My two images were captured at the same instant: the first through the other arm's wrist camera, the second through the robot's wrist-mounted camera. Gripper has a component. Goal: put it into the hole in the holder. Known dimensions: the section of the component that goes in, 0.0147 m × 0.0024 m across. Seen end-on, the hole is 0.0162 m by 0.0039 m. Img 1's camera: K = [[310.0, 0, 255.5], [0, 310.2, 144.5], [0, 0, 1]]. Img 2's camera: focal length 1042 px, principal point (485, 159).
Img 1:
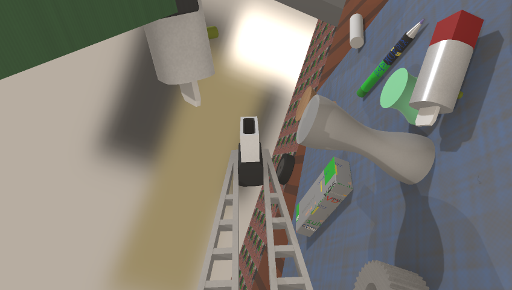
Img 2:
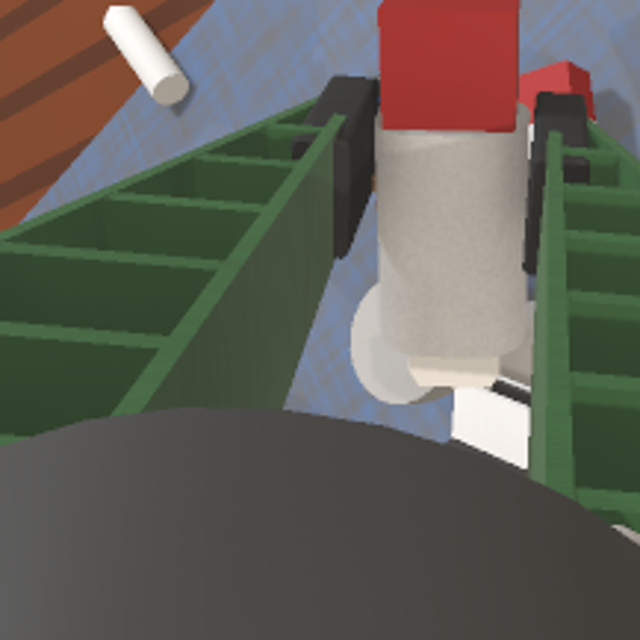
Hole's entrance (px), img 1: (249, 125)
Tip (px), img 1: (192, 102)
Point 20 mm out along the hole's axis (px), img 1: (247, 77)
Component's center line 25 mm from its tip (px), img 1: (177, 36)
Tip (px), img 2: (454, 383)
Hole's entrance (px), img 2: (510, 391)
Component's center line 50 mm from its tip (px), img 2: (452, 91)
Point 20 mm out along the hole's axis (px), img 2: (519, 291)
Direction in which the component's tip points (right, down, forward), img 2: [0.00, 0.93, 0.36]
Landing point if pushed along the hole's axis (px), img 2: (450, 444)
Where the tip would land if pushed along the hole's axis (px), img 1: (195, 129)

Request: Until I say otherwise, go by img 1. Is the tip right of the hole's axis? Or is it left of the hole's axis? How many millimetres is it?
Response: Left, 22.0 mm

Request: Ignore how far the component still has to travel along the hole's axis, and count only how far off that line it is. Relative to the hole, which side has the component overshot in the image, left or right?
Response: Left

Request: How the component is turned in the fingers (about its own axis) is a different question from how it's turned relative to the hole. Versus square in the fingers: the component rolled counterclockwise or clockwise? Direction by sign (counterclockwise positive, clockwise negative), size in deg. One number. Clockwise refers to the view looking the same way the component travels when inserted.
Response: 0

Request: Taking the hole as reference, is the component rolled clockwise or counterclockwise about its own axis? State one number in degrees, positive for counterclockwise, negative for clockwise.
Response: 31

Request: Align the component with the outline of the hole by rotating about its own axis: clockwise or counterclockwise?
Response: Clockwise

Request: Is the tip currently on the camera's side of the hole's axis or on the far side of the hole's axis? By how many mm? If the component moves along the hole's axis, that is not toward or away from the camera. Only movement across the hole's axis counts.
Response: Camera's side, 0.3 mm

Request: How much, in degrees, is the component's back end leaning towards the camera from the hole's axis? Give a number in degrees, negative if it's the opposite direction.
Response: -1

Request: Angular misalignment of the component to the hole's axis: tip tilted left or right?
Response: Right

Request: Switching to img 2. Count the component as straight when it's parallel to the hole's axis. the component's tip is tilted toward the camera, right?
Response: no

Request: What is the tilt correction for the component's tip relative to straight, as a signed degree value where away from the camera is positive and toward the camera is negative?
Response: -5°
